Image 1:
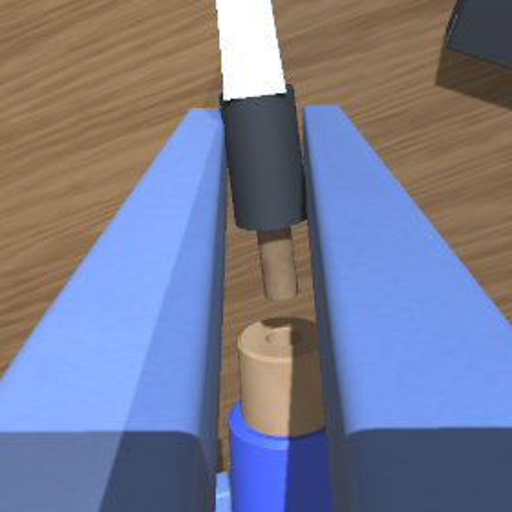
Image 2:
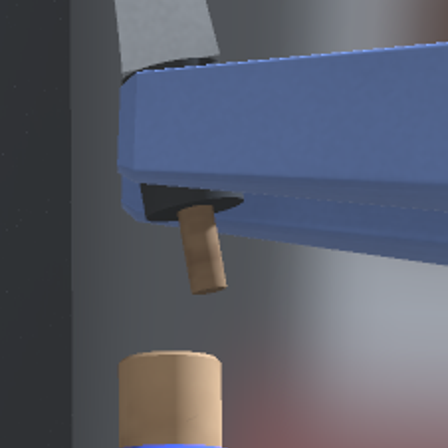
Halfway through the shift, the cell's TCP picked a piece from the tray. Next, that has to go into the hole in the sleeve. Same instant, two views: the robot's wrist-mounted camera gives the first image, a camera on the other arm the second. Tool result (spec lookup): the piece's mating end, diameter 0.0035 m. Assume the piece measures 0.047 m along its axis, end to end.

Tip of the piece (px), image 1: x=281, y=294
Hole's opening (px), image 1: x=284, y=336
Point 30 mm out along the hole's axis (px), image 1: x=272, y=66
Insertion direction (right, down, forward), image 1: [0.05, 0.96, 0.27]
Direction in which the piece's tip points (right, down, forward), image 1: [0.13, 0.99, 0.10]
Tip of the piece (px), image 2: x=209, y=291
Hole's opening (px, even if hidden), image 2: x=169, y=360
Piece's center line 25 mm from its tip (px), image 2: x=164, y=34
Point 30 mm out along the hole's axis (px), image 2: x=167, y=56
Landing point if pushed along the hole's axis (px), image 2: x=209, y=359
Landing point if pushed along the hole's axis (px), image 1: x=284, y=354

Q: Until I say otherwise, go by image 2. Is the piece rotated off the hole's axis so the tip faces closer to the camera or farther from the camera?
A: Farther

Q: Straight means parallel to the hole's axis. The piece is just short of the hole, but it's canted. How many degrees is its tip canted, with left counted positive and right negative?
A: -10°
